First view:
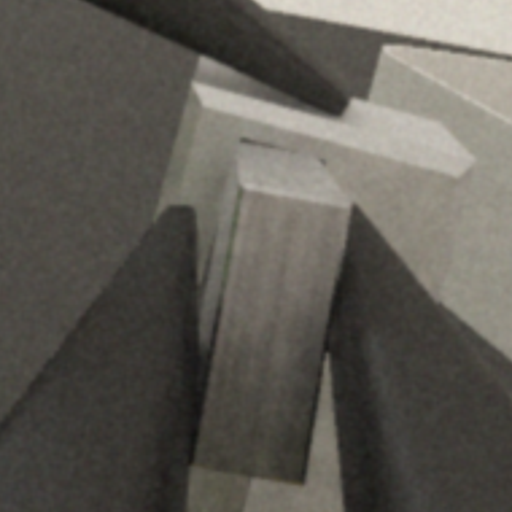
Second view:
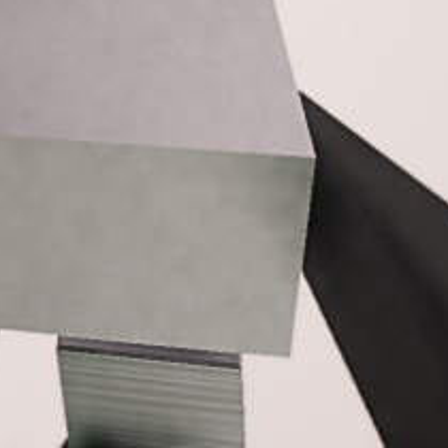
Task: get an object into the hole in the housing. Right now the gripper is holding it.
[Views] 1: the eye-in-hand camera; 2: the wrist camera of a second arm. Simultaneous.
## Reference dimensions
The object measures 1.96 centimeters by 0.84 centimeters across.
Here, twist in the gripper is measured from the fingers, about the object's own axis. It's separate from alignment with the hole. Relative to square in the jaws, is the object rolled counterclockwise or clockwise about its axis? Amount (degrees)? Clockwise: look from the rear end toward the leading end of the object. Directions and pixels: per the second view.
11° clockwise
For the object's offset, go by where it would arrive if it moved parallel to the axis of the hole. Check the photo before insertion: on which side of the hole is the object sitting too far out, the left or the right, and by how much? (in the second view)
The right, 1.7 mm
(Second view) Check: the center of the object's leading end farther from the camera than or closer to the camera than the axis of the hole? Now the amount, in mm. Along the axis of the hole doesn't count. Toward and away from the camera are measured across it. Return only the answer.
0.5 mm closer
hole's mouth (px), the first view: [257, 244]
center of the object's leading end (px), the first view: [256, 248]
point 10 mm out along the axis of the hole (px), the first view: [258, 272]
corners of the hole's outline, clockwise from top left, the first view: [240, 136], [326, 160], [274, 352], [187, 328]
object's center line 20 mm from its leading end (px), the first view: [264, 293]
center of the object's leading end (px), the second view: [148, 322]
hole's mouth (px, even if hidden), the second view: [136, 262]
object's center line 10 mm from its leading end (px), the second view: [154, 388]
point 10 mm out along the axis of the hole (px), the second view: [133, 330]
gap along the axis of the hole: 7.9 mm
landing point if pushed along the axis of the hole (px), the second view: [151, 268]
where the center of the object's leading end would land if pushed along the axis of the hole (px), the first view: [256, 227]
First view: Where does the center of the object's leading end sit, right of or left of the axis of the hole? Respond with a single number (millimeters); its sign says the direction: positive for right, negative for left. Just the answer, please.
-0.1
